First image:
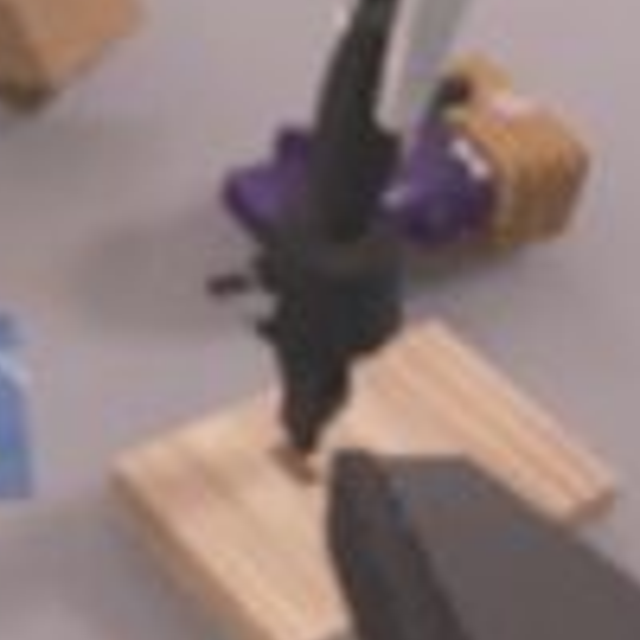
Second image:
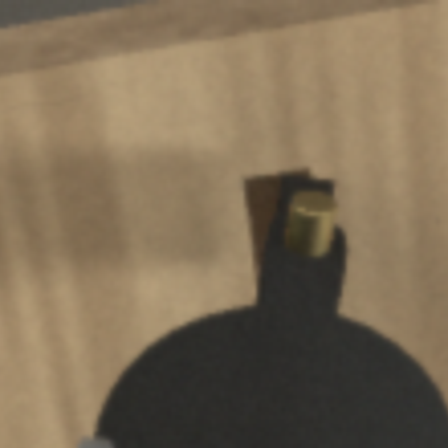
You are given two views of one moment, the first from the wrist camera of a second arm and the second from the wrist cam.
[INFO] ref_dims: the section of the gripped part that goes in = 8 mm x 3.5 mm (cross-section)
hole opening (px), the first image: (296, 463)
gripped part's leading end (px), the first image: (297, 437)
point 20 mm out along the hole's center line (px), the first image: (320, 366)
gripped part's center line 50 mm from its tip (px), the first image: (348, 184)
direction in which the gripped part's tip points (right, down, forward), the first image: [0.01, 0.64, 0.77]
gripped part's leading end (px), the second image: (299, 229)
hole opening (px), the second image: (283, 238)
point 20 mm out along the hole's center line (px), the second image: (292, 385)
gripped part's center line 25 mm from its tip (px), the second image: (276, 442)
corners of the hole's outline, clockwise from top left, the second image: (241, 181), (310, 170), (322, 294), (257, 303)
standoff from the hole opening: 3.3 mm
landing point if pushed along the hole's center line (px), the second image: (297, 207)
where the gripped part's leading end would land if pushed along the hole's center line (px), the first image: (293, 452)
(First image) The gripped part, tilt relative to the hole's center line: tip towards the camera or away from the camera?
away
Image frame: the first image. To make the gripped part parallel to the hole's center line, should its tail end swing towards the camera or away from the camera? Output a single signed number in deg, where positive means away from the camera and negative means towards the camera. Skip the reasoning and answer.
6
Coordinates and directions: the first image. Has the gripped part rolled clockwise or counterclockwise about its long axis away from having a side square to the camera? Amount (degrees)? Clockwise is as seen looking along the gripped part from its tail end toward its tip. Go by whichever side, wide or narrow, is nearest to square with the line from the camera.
Can't tell exactly from this view: probably between 22 deg counterclockwise and 63 deg counterclockwise. I'd look again from closer, or from another side.
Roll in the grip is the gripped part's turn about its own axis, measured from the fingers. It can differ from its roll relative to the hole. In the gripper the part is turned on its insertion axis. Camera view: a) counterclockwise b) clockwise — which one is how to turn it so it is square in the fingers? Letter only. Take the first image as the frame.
b
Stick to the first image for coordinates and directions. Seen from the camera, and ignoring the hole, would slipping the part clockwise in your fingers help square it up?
Yes
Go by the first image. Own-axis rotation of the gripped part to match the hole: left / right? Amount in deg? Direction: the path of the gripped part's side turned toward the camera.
right, 16 deg
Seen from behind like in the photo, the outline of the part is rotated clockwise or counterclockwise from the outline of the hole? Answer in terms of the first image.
clockwise
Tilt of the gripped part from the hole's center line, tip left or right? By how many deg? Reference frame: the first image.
right, 2 deg
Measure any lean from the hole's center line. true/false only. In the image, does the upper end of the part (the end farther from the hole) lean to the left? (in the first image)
true
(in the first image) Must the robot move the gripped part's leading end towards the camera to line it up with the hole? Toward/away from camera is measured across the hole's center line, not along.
yes
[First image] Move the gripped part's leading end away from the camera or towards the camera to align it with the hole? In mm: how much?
towards, 2.3 mm
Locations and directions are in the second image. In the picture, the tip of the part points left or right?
right
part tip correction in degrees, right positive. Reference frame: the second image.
-5
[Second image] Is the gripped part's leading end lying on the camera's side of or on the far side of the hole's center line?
camera's side
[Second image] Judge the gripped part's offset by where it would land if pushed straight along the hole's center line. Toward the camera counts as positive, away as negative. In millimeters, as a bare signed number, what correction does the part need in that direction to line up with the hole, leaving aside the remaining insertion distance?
-2.1
